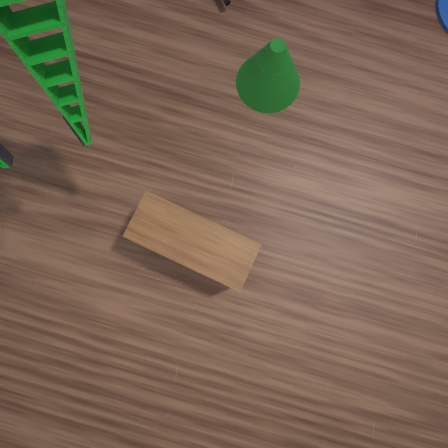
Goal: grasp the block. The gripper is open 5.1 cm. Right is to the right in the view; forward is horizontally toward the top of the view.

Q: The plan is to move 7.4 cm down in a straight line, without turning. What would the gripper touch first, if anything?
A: Nothing
